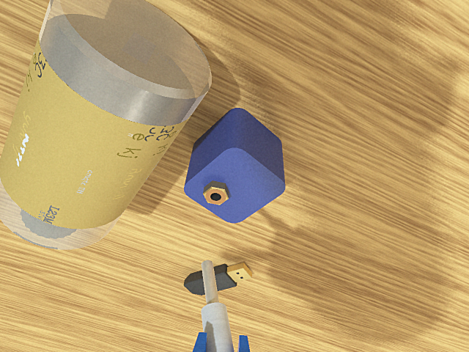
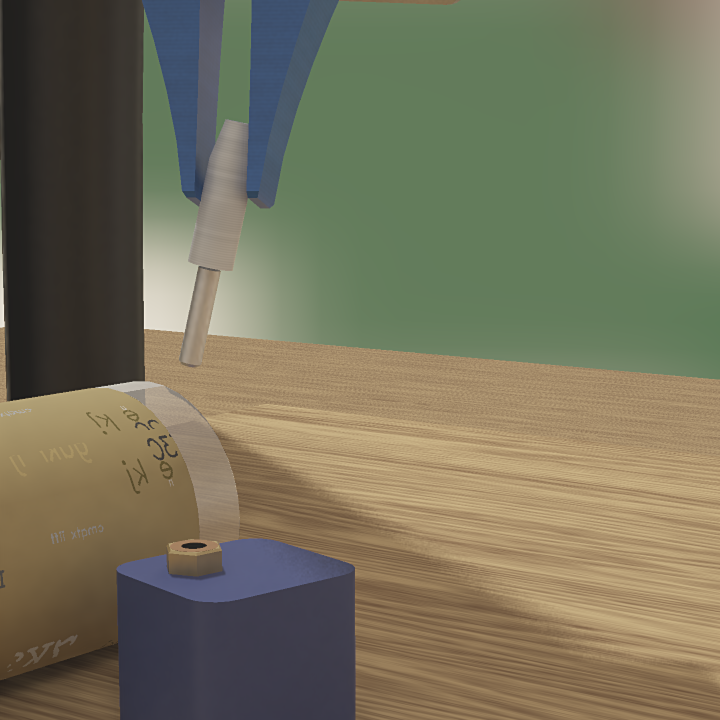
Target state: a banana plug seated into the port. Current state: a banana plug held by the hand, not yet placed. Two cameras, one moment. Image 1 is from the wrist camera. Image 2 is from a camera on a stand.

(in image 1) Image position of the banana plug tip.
[206, 262]
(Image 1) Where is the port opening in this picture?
[215, 196]
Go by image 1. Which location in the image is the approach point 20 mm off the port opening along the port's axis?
[211, 234]
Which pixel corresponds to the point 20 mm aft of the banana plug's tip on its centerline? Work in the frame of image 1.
[214, 315]
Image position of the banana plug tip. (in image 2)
[189, 365]
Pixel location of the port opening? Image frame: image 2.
[194, 545]
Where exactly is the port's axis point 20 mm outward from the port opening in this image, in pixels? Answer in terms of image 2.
[192, 435]
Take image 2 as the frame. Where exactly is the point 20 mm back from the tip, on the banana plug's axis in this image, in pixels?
[212, 254]
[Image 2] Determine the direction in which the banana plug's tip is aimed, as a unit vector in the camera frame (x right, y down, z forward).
[-0.22, 0.96, 0.15]
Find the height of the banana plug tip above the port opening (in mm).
32
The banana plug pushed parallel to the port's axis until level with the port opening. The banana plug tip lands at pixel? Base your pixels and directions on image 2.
[192, 545]
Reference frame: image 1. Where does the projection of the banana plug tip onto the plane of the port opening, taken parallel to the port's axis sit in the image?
[215, 196]
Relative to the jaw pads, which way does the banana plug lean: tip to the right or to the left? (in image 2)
left
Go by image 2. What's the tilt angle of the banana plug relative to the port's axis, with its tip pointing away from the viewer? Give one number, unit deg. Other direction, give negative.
2
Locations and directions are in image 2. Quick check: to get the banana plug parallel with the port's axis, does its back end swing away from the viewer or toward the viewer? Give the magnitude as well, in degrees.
2 deg away
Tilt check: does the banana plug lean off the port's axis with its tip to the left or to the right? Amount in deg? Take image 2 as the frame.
13 deg left
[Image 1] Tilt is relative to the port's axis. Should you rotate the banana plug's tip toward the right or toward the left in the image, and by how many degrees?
Toward the right, 13°
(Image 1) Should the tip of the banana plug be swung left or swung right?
It should be swung right.
